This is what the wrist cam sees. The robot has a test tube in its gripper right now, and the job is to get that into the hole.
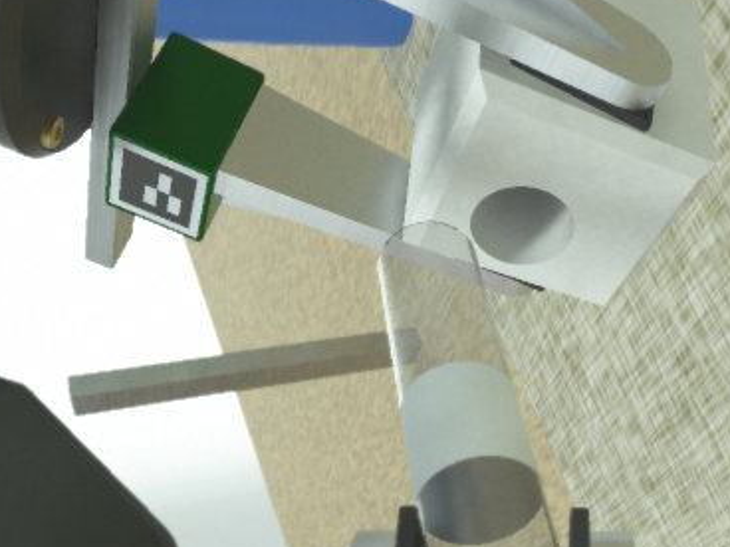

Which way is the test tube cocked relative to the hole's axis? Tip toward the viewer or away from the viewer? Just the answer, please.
away

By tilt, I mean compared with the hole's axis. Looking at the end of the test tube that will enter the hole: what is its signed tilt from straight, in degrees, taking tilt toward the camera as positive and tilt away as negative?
-14°

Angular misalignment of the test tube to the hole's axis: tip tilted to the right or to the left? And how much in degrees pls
left, 11 degrees

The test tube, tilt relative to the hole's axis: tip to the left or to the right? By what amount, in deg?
left, 11 degrees

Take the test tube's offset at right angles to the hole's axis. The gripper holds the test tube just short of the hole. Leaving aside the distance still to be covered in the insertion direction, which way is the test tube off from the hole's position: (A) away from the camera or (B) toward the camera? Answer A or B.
B
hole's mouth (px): (522, 227)
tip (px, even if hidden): (427, 261)
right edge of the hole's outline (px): (574, 231)
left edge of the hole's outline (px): (470, 223)
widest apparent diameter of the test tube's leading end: 89 px
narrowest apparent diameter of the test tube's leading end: 76 px
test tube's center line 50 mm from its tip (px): (482, 512)
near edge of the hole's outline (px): (526, 186)
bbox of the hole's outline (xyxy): [470, 186, 574, 264]
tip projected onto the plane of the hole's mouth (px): (436, 165)
